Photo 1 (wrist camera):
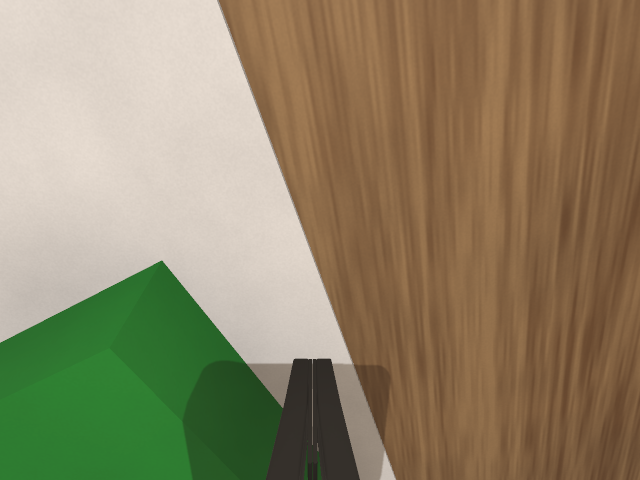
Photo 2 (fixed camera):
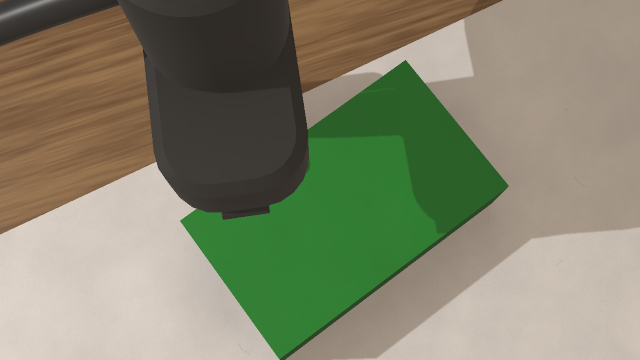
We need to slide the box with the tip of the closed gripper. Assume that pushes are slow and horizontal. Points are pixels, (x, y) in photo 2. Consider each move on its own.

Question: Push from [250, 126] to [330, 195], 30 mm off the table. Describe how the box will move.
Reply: It slides along with almost no turn.

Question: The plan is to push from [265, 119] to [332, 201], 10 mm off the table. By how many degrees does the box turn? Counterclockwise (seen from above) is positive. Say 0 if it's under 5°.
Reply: 0

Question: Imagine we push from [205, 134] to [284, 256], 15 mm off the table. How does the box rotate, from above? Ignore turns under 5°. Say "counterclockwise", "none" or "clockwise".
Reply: counterclockwise

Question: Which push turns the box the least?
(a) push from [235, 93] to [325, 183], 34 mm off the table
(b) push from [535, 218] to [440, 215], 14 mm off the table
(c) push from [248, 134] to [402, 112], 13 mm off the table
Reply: (a)

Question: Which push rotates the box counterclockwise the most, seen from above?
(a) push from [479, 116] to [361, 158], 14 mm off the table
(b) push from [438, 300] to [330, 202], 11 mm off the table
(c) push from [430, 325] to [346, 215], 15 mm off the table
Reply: (a)

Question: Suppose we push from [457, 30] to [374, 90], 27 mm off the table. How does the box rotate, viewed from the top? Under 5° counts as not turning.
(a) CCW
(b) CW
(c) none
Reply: a

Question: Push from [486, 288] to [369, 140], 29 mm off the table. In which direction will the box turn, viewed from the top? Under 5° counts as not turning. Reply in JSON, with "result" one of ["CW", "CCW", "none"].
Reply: {"result": "CCW"}

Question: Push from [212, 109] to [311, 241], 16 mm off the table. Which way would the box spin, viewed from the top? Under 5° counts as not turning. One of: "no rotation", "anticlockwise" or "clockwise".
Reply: anticlockwise
